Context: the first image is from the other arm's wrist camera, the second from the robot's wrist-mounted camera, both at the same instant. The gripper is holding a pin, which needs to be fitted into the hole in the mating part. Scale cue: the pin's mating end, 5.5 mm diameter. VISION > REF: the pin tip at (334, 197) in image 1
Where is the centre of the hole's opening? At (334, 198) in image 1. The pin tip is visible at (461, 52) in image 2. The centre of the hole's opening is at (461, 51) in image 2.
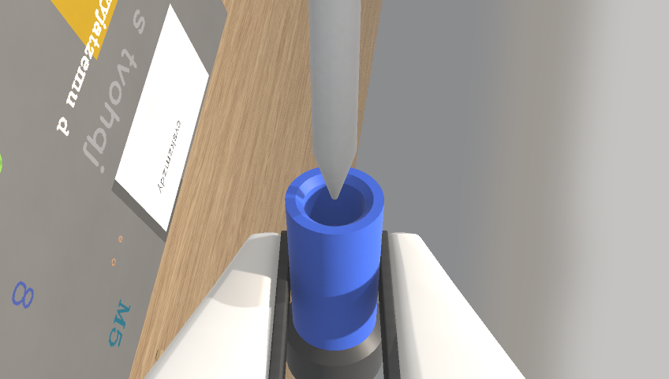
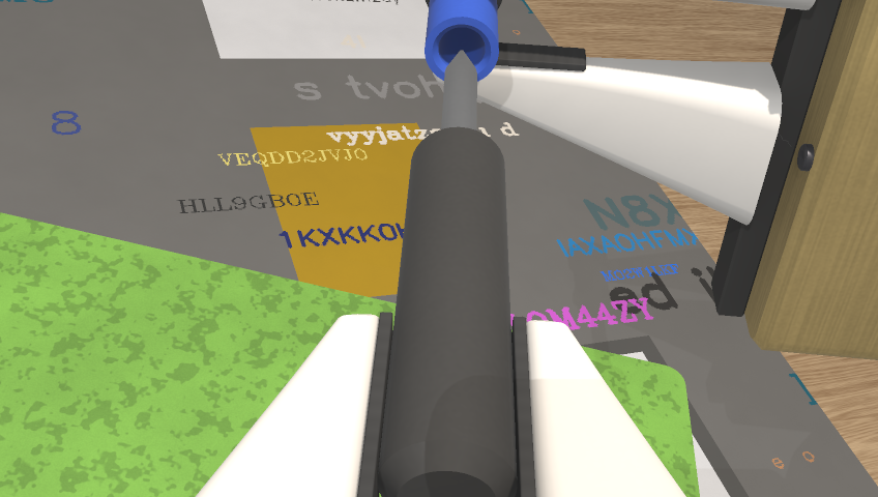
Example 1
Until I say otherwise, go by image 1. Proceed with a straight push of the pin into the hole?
Yes. It's lined up and straight, so push it straight in.
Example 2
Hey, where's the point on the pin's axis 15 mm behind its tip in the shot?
(334, 104)
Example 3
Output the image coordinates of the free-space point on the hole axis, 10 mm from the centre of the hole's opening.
(334, 138)
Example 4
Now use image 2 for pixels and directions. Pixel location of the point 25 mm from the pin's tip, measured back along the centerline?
(459, 126)
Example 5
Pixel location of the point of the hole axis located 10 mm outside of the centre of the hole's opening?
(460, 79)
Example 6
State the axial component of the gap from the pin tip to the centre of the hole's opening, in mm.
0
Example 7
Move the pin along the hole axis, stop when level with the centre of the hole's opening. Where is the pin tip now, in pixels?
(461, 51)
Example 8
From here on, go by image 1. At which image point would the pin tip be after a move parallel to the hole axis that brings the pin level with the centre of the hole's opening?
(334, 198)
